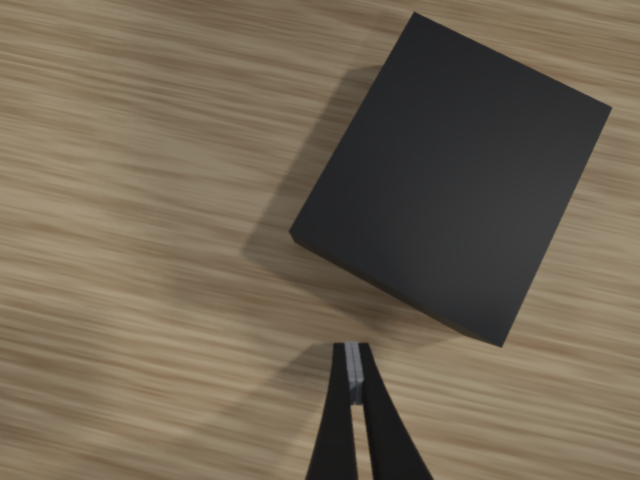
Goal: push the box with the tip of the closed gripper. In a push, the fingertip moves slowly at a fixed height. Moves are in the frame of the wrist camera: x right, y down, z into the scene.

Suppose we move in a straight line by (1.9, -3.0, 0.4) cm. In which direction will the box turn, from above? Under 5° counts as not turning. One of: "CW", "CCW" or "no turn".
no turn

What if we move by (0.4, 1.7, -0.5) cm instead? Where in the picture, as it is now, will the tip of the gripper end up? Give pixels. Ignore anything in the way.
(363, 413)

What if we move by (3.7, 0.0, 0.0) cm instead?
(466, 352)

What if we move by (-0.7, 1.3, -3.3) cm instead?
(333, 455)

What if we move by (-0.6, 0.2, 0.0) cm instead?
(333, 360)

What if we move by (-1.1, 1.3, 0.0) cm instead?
(315, 393)
